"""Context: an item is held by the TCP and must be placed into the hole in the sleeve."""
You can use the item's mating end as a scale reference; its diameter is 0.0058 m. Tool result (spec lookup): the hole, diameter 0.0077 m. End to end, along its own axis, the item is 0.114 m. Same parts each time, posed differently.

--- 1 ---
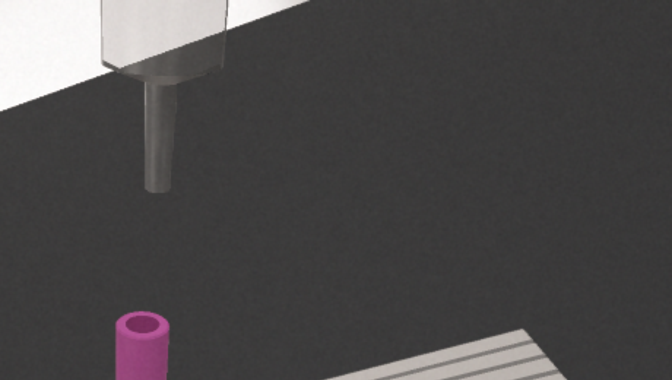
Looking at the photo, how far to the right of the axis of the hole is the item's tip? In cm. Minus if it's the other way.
+0.22
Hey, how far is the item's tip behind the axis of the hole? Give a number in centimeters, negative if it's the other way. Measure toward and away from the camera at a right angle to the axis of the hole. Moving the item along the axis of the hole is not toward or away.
-0.30
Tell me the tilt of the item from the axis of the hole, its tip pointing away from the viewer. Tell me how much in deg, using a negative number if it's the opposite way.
0
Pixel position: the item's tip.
(157, 188)

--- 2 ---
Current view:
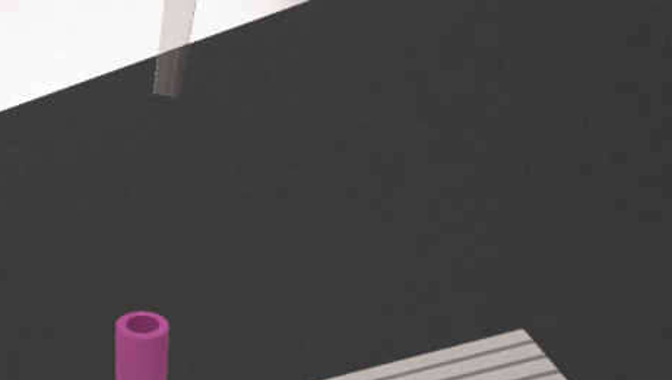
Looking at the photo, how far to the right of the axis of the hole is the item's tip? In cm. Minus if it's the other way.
+0.32
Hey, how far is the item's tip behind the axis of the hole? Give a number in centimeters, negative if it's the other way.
-0.05
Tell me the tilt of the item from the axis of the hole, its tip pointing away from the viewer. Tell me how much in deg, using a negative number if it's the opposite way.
-14
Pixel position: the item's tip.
(166, 95)

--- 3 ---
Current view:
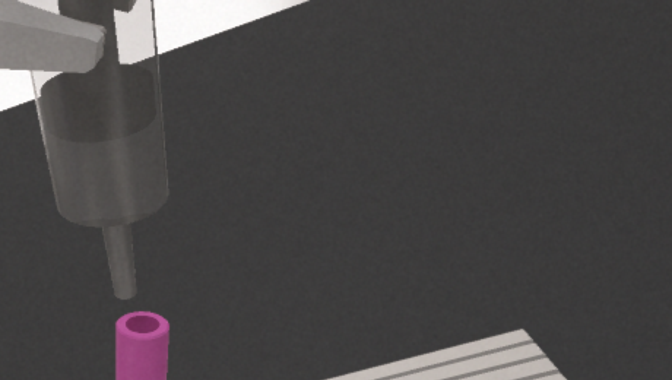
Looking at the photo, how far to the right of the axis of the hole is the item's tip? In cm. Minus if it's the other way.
-0.38
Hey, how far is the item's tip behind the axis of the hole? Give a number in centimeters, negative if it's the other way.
-0.30
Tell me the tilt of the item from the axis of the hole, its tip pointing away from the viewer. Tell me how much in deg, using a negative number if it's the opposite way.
+8
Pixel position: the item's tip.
(125, 292)

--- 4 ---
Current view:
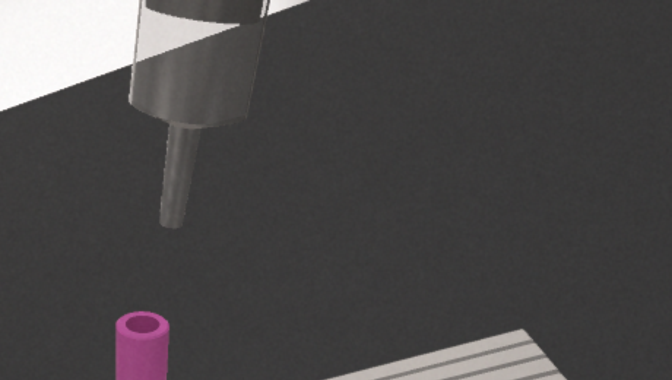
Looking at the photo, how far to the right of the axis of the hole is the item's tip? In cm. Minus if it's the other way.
+0.51
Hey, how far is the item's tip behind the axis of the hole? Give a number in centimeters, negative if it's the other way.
-0.30
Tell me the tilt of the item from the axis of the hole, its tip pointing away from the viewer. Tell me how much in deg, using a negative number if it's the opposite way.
+1
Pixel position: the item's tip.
(170, 223)
